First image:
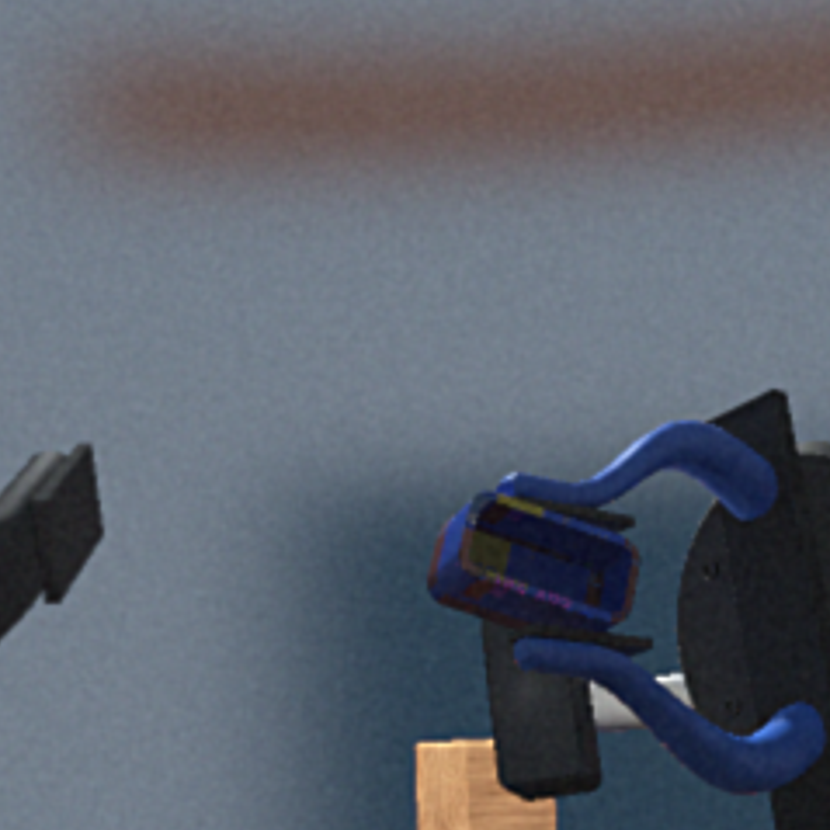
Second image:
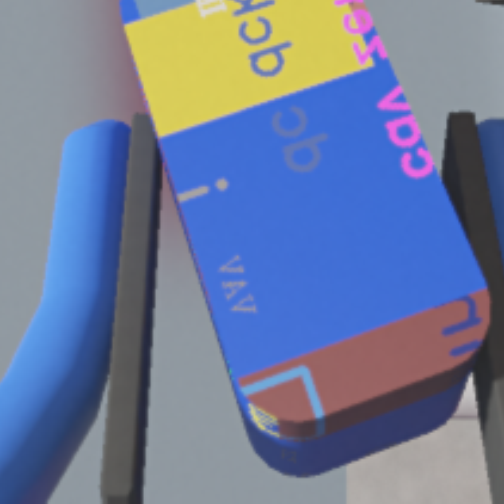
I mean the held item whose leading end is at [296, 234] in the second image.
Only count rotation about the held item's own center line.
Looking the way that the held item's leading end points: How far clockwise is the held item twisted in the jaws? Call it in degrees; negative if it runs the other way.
-18.3
